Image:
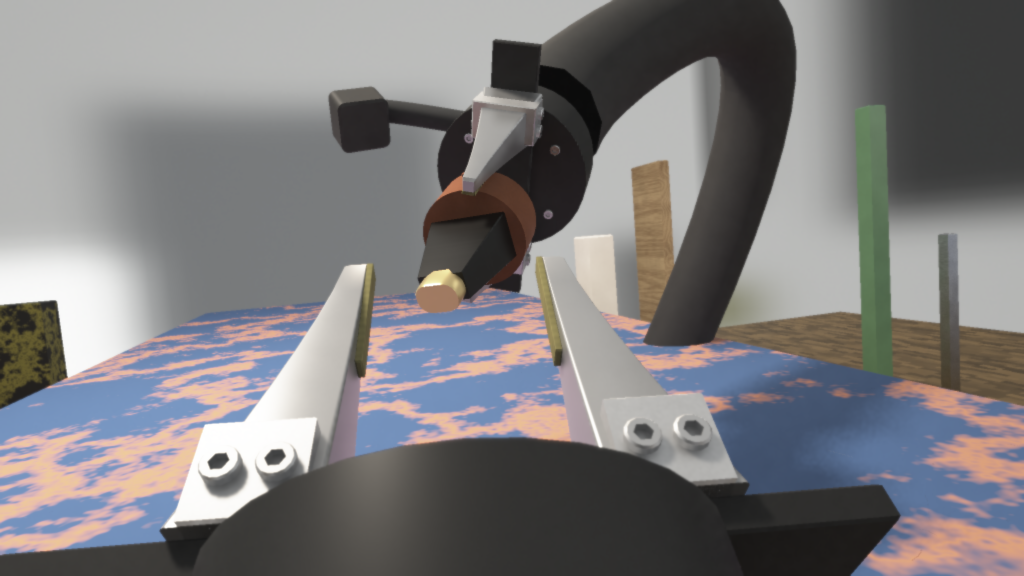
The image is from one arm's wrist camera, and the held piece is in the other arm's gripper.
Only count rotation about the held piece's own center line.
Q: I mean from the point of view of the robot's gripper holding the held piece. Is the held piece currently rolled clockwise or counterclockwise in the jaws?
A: Clockwise
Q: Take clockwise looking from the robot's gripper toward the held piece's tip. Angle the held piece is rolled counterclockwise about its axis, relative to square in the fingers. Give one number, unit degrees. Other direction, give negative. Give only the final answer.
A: -19
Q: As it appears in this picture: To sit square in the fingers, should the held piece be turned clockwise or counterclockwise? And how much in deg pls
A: Clockwise, 19°
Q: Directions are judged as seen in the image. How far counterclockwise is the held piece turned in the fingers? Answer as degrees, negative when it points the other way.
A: 19
